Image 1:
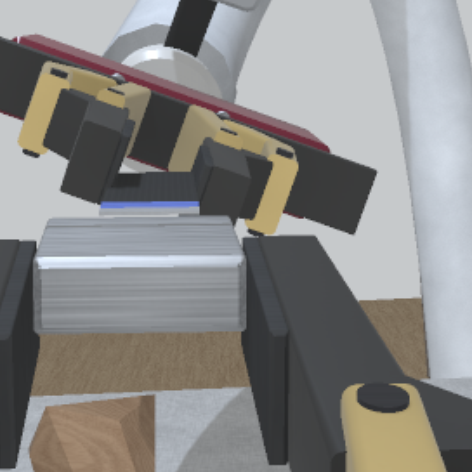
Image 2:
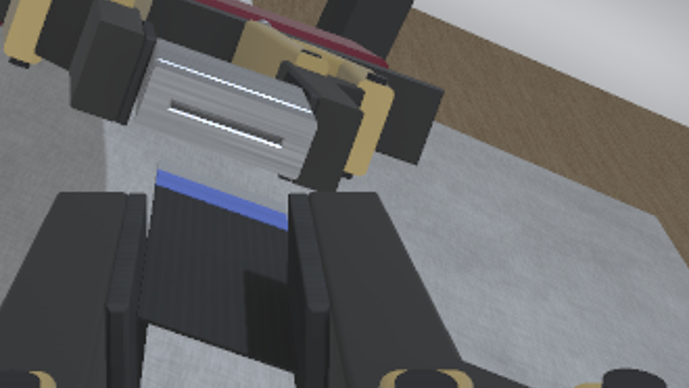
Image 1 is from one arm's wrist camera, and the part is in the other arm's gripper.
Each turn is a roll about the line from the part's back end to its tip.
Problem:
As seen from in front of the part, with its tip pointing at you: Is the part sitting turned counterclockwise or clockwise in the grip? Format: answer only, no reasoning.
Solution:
Counterclockwise
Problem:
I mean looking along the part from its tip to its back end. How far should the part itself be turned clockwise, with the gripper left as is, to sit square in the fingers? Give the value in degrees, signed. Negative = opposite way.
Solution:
20
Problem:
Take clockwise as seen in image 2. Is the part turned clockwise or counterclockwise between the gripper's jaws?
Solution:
Clockwise
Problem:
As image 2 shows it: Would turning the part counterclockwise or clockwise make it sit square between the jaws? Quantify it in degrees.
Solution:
20 degrees counterclockwise
